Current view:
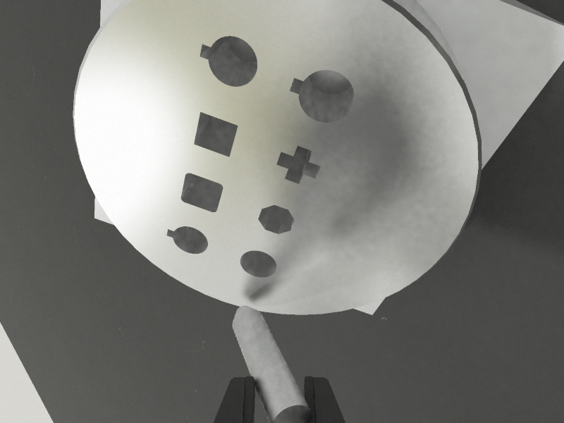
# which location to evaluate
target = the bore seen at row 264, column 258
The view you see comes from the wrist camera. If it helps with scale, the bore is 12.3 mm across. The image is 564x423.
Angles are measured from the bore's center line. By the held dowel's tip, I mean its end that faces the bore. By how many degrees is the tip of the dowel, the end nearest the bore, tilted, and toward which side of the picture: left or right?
23.1° to the left
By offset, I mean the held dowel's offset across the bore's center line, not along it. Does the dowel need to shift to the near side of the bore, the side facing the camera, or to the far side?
near
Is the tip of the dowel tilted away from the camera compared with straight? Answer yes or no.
yes
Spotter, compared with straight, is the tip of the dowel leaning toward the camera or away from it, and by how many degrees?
Away from the camera, 24.5°
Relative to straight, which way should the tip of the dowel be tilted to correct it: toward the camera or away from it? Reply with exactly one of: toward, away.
toward
